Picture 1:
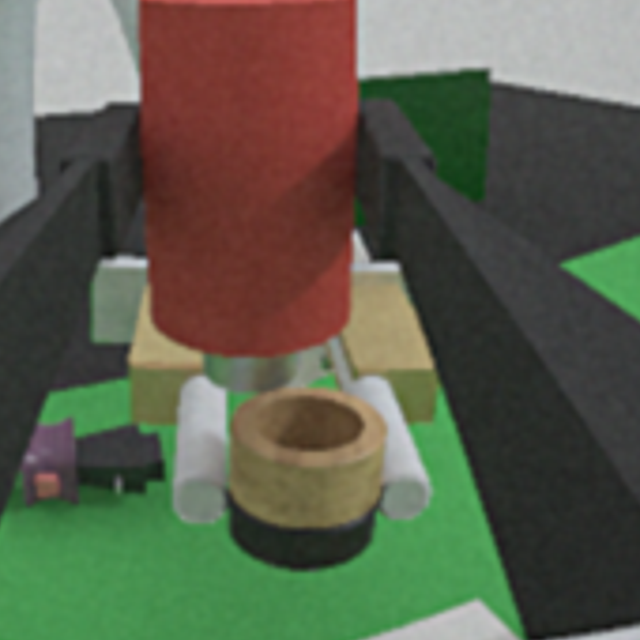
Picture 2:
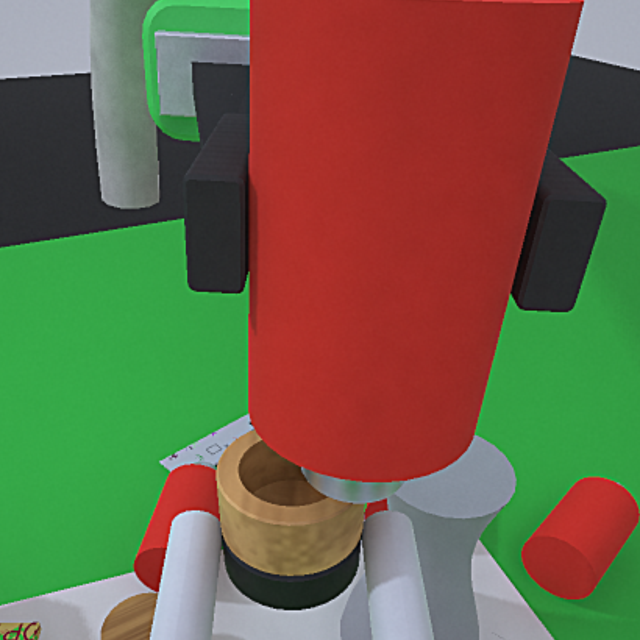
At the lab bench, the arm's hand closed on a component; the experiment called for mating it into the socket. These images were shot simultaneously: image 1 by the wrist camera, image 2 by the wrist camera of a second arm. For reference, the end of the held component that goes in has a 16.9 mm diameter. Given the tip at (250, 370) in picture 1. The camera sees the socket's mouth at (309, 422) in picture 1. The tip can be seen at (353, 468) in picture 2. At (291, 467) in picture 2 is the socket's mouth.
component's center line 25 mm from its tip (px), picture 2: (370, 328)
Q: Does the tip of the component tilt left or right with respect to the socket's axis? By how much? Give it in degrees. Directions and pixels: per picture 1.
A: 2.2° right
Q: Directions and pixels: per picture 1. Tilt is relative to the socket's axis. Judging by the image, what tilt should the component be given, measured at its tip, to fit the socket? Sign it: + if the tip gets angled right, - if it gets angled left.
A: -2.2°
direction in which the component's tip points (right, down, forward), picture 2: [-0.04, 0.82, 0.58]
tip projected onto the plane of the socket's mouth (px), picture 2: (351, 497)
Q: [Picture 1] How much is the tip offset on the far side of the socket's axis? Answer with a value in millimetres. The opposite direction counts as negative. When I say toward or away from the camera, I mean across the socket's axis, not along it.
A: 6.2
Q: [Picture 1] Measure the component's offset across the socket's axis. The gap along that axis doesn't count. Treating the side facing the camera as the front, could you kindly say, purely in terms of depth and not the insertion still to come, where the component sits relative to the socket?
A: Behind it
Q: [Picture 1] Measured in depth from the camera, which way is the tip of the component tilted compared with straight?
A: Away from the camera
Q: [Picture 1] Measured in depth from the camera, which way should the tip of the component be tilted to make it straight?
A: Toward the camera
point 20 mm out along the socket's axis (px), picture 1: (316, 315)
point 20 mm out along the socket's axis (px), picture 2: (292, 371)
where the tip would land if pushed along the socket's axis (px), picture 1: (249, 401)
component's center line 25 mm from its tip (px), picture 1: (249, 235)
